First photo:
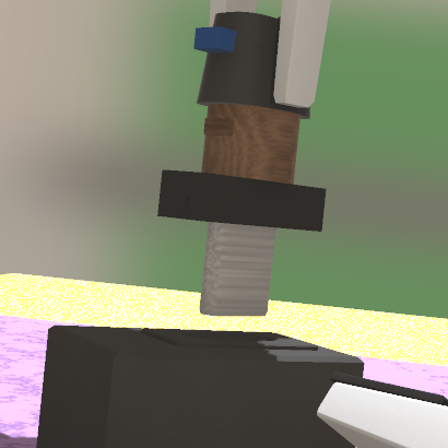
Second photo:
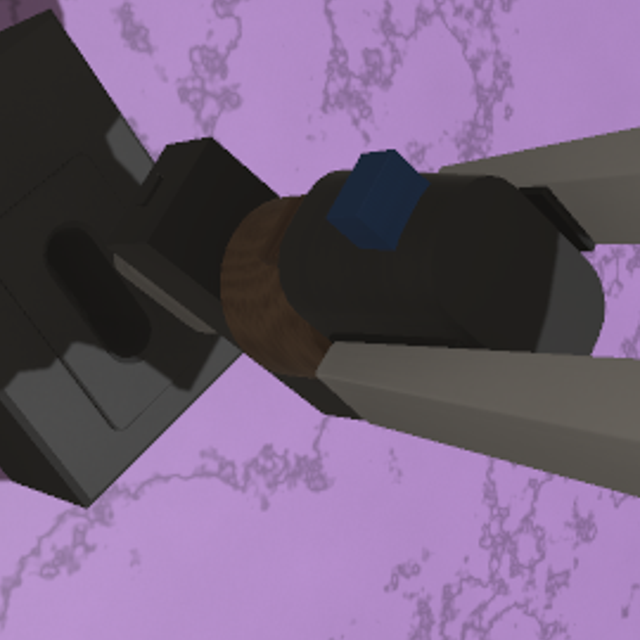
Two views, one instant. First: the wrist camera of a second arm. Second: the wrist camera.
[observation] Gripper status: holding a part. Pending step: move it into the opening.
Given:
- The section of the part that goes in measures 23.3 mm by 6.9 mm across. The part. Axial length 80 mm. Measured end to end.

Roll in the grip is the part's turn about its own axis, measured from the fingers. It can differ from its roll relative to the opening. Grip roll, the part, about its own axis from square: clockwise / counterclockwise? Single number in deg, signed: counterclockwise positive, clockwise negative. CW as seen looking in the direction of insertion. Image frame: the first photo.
4
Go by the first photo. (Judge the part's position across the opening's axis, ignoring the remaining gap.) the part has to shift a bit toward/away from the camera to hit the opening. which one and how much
toward, 9.3 mm
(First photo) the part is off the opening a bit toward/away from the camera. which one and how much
away, 9.3 mm
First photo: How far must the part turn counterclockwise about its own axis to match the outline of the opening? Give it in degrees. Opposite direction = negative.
-17
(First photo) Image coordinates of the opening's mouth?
[230, 336]
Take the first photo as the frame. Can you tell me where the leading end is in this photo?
[233, 314]
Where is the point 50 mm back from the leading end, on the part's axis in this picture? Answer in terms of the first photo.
[252, 132]
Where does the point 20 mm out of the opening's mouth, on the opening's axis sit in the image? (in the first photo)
[237, 261]
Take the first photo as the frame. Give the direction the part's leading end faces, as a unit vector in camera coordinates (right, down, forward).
[-0.10, 0.99, 0.00]
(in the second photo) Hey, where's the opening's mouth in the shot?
[102, 293]
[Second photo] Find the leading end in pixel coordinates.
[166, 284]
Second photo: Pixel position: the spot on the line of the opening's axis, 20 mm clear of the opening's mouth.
[162, 294]
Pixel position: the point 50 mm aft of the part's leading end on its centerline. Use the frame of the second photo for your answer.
[353, 286]
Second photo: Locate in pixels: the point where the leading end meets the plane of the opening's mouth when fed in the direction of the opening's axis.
[151, 284]
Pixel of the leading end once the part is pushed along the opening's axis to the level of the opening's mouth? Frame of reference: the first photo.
[231, 332]
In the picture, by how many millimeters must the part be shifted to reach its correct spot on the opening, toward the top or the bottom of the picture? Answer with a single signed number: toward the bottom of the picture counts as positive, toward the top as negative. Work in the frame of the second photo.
+1.6 mm
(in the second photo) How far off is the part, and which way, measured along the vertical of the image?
1.6 mm toward the top
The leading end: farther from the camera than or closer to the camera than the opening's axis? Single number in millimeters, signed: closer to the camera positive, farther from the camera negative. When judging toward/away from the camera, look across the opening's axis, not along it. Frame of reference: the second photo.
-9.2
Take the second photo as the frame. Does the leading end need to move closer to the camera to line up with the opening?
Yes
